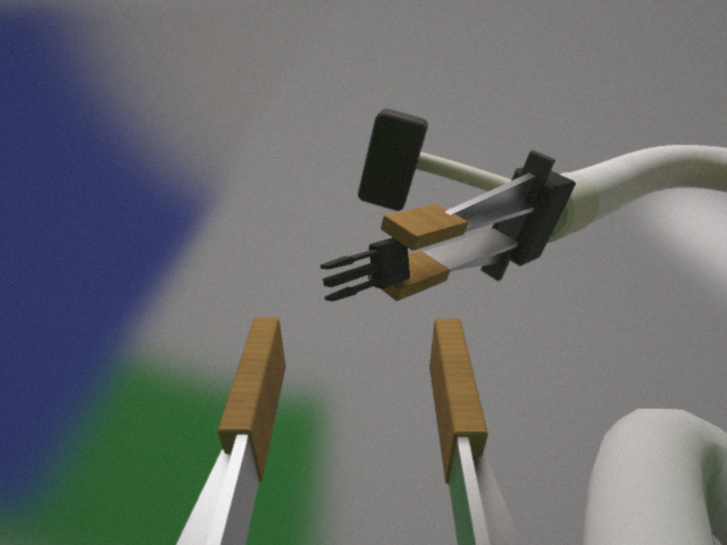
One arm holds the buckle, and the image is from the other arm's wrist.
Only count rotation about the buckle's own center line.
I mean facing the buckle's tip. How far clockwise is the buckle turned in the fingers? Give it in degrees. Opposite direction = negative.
-26
